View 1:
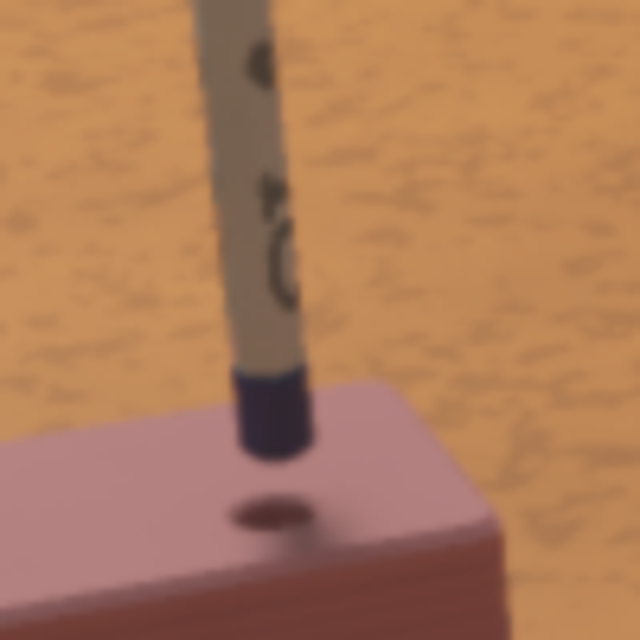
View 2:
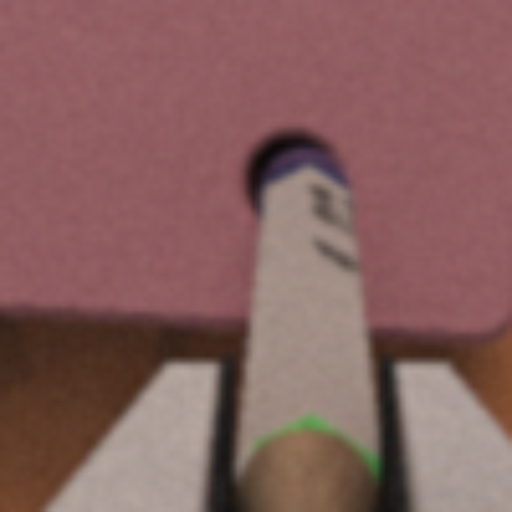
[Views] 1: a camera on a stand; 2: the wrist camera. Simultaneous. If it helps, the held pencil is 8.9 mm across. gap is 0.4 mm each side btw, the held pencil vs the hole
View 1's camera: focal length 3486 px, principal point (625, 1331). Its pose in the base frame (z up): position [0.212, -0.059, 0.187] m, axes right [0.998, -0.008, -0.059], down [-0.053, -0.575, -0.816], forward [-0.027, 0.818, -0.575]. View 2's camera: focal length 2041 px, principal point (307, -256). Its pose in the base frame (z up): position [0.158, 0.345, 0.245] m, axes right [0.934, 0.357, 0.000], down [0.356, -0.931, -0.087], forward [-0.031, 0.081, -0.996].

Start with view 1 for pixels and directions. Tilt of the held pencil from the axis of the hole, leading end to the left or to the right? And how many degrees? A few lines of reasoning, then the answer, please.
Leading end at (278, 450)
30 mm back along its center line: (250, 187)
If it were straight, that would be at (246, 183)
The difference has a component of 3.7 px to the right
At about 9.3 px/mm, that's 3.7 / 9.3 = 0.4 mm
Its rear end leans asin(0.4 / 30) = 1° that way, so its leading end points to the left
=> Left, 1 degree

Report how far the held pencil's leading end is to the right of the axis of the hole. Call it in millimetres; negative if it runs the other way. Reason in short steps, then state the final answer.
Leading end at (278, 450), hole at (273, 511)
Gap along the axis ≈ 6.9 mm
Pushed straight in, it lands at (285, 509)
Its miss has a component of 11.7 px to the right
Scale that way ≈ 8.8 px/mm
Offset = 11.7 / 8.8 = 1.3 mm
=> 1.3

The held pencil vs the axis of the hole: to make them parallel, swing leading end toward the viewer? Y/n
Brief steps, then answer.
If it were straight, the held pencil would be seen about 70° from end-on
It's seen about 67° from end-on
Its rear end leans 70 - 67 = 3° toward the viewer, so its leading end points away from the viewer
=> Yes
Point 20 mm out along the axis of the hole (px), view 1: (252, 339)
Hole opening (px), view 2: (292, 183)
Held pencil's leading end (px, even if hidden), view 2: (305, 192)
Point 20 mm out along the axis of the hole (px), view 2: (290, 212)
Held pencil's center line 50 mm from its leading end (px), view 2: (306, 318)
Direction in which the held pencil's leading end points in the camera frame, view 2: [0.00, 0.04, 1.00]
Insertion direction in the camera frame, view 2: [0.00, 0.09, 1.00]
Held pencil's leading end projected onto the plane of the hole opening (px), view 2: (305, 183)
